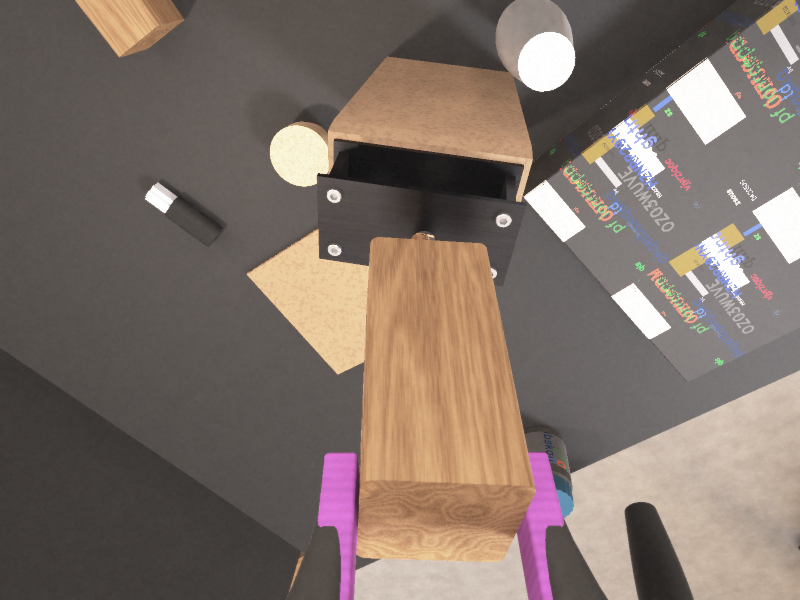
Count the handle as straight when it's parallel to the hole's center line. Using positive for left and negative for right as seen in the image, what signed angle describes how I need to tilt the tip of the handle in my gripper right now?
-8°
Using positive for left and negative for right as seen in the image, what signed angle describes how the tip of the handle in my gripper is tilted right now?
8°
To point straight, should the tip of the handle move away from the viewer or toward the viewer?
toward
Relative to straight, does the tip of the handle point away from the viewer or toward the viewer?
away
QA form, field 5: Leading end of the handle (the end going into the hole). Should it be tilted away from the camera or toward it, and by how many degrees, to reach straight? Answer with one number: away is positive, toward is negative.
-3°
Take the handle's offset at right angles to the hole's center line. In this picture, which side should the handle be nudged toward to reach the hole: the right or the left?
It should be nudged toward the right.
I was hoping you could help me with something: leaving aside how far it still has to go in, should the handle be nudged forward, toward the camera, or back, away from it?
back
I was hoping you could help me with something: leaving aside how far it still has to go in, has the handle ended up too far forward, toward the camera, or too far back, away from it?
forward
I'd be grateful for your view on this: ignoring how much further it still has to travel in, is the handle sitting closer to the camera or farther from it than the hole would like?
closer
